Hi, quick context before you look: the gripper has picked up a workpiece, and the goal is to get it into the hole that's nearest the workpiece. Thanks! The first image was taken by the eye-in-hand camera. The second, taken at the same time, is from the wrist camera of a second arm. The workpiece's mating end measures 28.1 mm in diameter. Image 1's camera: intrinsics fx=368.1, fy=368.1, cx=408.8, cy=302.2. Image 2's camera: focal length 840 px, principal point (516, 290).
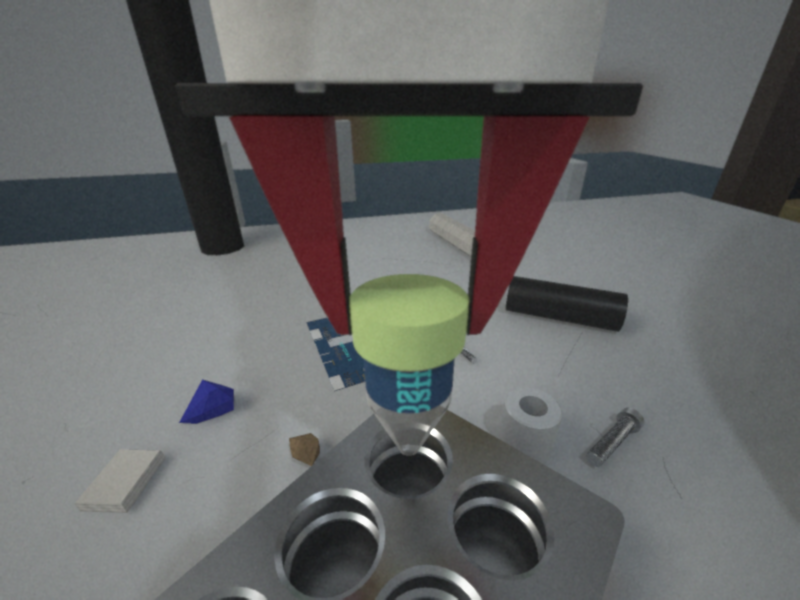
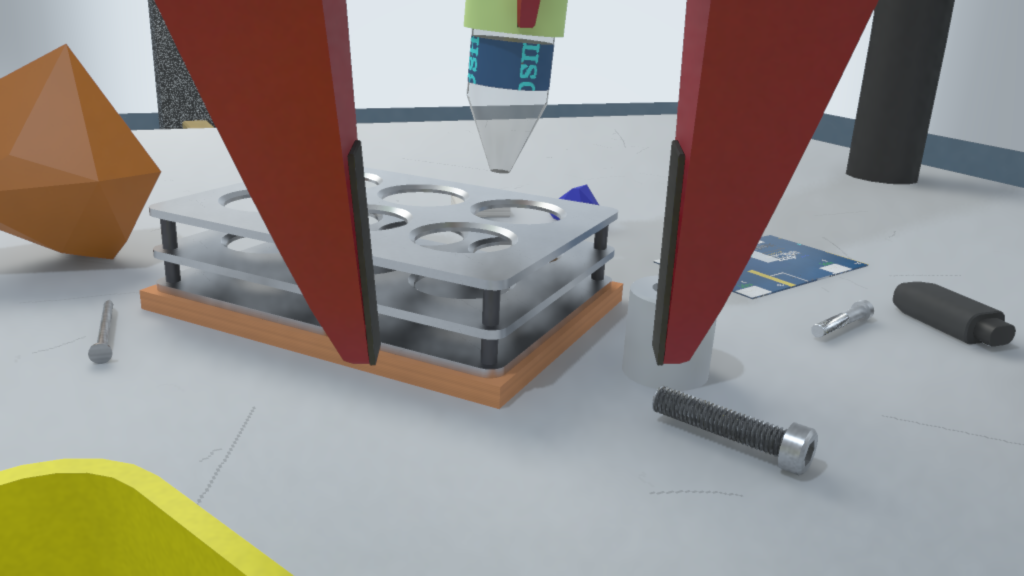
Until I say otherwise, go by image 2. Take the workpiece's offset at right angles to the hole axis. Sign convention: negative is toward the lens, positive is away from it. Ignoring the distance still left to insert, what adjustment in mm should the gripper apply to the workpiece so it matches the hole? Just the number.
2
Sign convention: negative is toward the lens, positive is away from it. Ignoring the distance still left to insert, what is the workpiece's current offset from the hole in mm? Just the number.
-2
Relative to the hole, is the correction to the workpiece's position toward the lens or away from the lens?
Away from the lens
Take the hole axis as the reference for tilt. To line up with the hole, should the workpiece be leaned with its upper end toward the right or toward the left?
Its upper end should be leaned toward the left.
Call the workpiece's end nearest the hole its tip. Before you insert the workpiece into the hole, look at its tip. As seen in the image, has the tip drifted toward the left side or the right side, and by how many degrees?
The left side, 3 degrees
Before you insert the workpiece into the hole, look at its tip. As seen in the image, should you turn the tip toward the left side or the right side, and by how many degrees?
The right side, 3 degrees
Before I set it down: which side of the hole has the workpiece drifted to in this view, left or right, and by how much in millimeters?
Left, 7 millimeters
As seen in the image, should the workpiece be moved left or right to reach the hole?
Right
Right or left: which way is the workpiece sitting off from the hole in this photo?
left
